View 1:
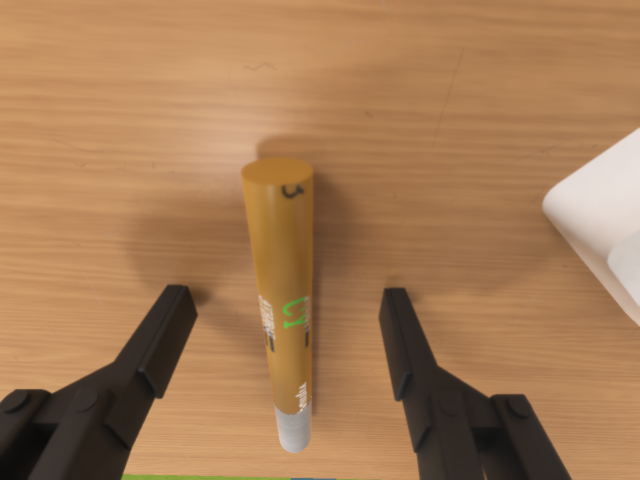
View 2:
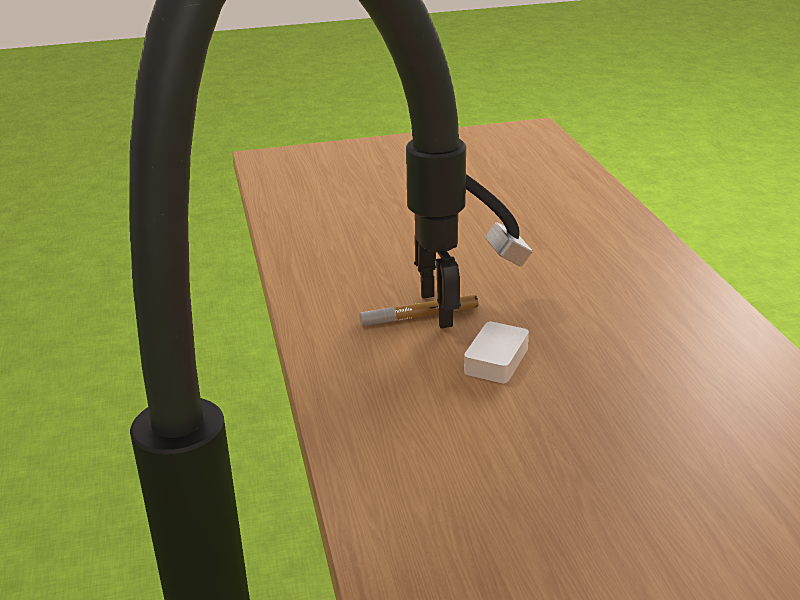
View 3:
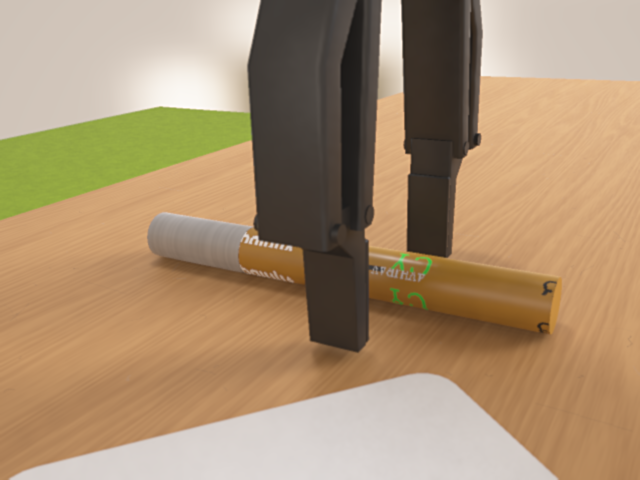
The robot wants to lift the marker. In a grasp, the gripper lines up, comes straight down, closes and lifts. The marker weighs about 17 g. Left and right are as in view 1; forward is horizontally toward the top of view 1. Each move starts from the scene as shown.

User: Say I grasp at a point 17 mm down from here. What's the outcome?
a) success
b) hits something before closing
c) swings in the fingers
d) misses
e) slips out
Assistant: b

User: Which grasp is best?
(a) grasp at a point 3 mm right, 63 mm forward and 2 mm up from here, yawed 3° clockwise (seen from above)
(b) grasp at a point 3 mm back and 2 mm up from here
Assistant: (b)

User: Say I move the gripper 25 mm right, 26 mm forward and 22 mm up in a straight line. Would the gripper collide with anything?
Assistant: No

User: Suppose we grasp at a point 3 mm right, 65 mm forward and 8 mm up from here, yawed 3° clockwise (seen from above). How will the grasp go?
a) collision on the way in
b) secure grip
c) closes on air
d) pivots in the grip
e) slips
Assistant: c

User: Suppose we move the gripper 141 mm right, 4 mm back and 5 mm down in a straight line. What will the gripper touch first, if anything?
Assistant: The marker

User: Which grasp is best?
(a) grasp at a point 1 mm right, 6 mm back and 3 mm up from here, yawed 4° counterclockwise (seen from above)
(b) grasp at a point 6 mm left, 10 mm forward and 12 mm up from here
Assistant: (a)
